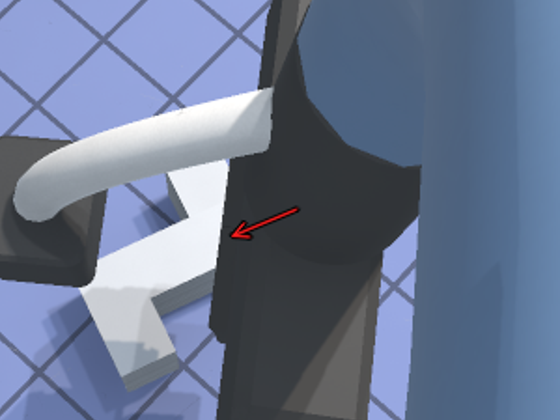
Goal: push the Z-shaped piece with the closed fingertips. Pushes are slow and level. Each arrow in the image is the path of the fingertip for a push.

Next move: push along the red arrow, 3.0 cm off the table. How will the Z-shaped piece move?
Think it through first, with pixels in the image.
The push goes from (296, 209) to (233, 235).
In the image, it goes mostly left.
The center of mass is at (172, 269). Projected to the push's height, it's at (170, 260).
The push's line passes through the center of mass.
Pushing left, through the center of mass, slides it with almost no turn.
Answer: It slides along with almost no turn.
